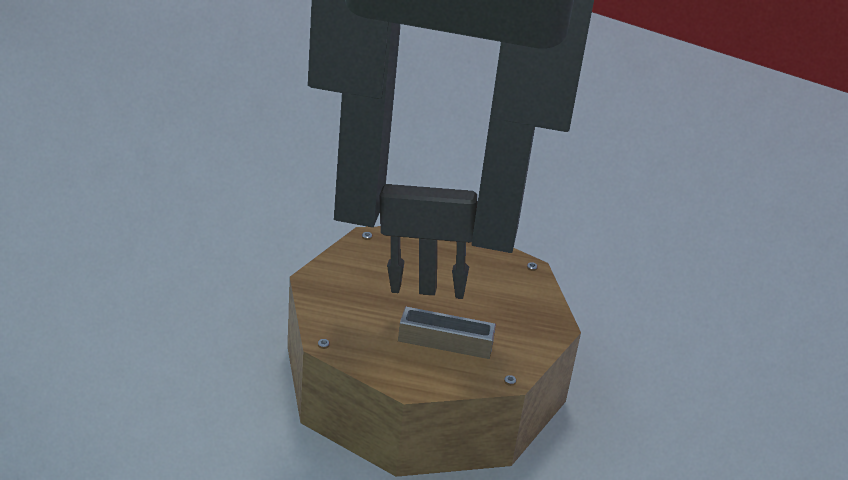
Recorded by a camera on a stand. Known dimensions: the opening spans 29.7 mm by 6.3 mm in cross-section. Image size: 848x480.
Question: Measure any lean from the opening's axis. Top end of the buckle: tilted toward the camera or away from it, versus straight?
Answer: Away

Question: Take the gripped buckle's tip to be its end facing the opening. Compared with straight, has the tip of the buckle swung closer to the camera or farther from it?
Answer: closer

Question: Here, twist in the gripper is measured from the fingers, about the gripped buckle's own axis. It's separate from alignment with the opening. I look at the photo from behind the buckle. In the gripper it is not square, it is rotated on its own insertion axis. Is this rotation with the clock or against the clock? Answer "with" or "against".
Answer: against

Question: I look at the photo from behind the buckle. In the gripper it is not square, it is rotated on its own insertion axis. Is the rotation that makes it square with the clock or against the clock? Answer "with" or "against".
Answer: with

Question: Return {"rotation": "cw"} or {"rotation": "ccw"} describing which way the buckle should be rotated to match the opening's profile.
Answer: {"rotation": "cw"}

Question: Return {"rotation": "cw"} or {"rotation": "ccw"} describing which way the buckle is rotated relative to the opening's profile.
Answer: {"rotation": "ccw"}

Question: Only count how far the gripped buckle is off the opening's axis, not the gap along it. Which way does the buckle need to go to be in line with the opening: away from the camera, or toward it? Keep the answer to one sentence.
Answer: It needs to go toward the camera.

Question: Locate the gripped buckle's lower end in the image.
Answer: (428,291)

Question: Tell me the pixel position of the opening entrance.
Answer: (448,322)

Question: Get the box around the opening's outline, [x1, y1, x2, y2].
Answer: [405, 309, 491, 336]

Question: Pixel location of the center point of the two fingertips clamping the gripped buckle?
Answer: (426,224)

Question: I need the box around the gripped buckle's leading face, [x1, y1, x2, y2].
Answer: [390, 284, 464, 299]

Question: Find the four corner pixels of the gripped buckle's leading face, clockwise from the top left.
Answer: (393,284), (464,290), (463,299), (390,292)

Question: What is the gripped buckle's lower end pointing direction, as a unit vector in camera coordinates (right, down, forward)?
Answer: [0.00, 0.84, 0.55]

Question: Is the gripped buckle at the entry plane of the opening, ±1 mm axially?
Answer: no

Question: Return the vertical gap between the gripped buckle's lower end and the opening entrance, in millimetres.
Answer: 5.5

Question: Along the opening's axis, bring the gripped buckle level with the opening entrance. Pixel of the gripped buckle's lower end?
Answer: (426,303)
